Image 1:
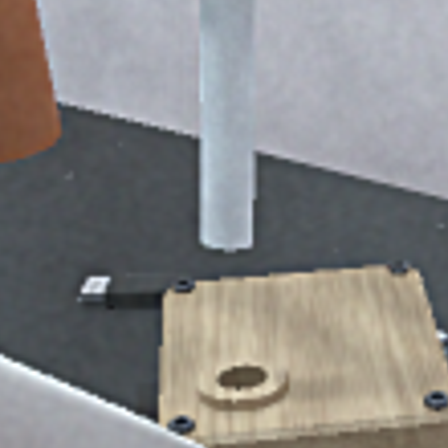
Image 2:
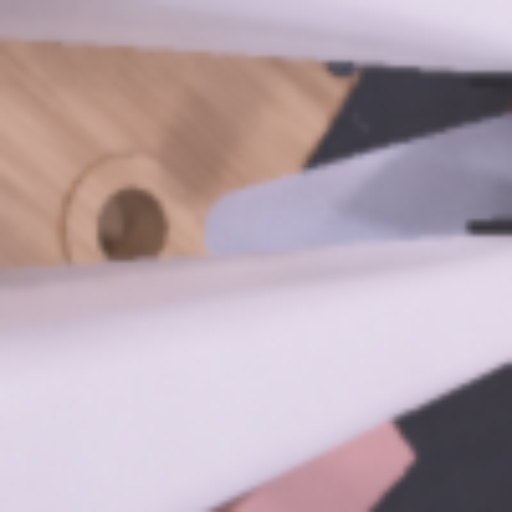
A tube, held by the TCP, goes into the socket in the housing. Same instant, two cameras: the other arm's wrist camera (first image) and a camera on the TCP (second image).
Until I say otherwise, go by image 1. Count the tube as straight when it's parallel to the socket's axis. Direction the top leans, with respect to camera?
Away from the camera.
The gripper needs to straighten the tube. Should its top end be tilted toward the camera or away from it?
toward
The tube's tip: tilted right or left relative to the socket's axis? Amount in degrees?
7 degrees left
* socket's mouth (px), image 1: [242, 377]
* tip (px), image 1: [227, 241]
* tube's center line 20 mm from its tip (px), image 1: [227, 149]
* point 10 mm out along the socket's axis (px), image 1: [237, 338]
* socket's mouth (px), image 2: [132, 228]
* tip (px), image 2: [241, 234]
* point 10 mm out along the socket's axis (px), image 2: [161, 231]
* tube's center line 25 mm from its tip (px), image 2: [340, 210]
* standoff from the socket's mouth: 33.5 mm
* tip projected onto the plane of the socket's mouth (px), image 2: [134, 225]
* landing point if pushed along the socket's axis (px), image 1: [245, 377]
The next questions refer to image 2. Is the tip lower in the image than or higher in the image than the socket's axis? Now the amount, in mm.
0.6 mm higher
